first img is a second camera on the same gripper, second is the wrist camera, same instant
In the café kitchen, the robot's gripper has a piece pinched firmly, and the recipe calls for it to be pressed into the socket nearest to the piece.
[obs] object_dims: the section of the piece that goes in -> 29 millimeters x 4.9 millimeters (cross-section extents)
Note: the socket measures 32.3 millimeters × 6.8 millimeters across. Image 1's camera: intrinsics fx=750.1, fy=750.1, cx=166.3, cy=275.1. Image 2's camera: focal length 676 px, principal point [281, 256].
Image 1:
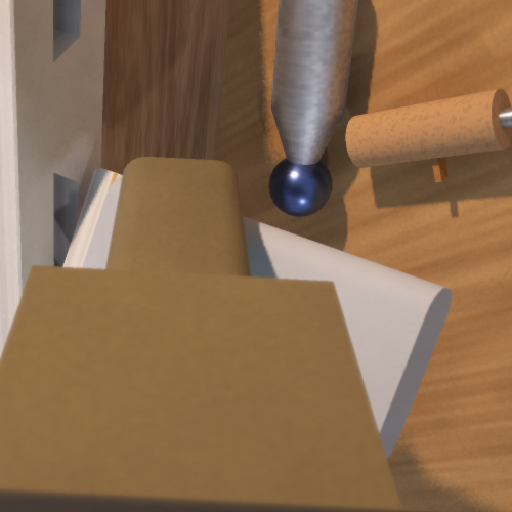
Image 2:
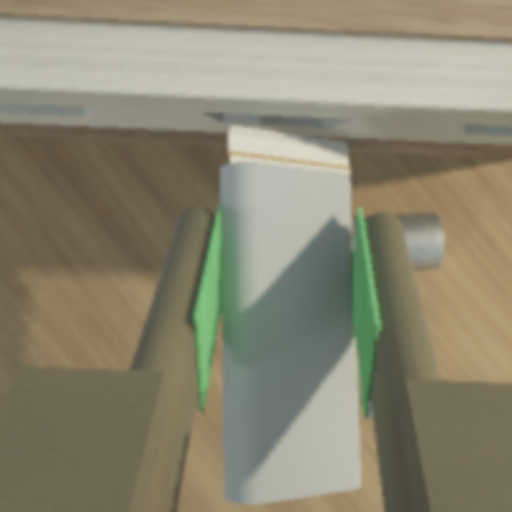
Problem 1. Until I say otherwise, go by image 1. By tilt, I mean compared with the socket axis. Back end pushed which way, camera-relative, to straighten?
Away from the camera.
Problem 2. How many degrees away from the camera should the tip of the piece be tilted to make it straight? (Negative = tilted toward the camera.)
-3°
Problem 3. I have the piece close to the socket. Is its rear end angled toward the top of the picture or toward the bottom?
Top
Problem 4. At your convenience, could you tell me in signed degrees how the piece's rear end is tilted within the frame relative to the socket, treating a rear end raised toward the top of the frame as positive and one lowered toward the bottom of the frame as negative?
+2°
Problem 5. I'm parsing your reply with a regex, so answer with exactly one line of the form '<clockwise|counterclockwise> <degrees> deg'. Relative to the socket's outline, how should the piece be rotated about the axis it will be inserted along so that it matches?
counterclockwise 27 deg
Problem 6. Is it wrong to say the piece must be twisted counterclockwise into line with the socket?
No
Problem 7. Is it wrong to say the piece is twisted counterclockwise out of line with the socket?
Yes
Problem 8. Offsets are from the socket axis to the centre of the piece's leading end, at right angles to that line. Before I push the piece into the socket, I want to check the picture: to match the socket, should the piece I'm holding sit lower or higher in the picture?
lower
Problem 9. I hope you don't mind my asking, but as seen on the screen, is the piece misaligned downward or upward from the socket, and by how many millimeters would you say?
Upward, 2 mm
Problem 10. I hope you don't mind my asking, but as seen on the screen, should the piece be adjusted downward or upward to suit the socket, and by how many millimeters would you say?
Downward, 2 mm
